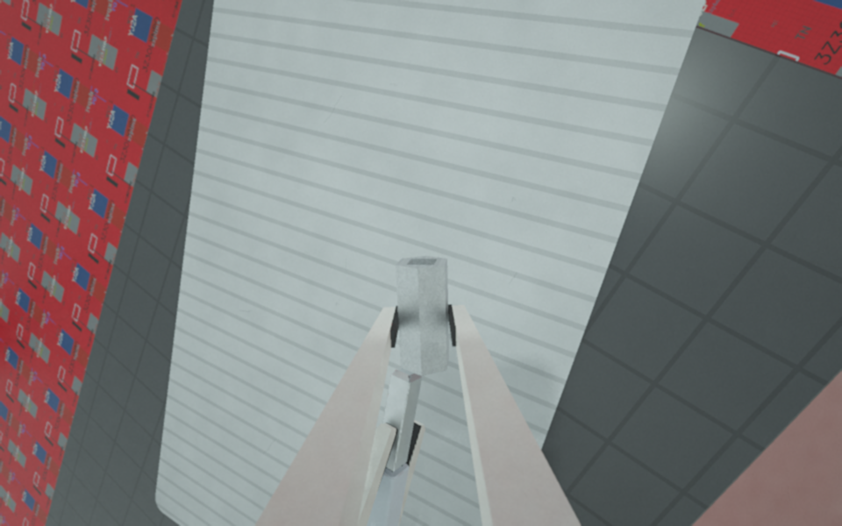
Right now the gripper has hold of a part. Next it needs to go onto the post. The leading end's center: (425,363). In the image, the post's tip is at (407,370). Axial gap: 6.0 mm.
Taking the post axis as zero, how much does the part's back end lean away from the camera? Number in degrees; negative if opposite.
-7

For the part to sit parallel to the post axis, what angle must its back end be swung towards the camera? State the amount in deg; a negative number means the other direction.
-7

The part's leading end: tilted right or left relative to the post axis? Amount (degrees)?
11° right

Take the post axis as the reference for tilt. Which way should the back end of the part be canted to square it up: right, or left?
It should be canted right.

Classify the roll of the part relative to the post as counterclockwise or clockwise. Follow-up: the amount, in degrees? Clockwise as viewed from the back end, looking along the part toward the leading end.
25° counterclockwise

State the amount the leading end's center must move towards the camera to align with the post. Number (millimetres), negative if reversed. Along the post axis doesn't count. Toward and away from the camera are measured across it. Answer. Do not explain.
-3.5

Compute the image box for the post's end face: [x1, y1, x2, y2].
[394, 365, 420, 376]

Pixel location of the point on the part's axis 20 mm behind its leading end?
(423,314)

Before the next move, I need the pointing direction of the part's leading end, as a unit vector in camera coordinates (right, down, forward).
[0.03, 0.97, 0.23]

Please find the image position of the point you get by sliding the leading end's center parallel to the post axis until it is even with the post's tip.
(422,377)

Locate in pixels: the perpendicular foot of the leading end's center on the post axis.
(410,356)

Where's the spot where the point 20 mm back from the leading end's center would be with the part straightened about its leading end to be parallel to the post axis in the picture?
(434,313)
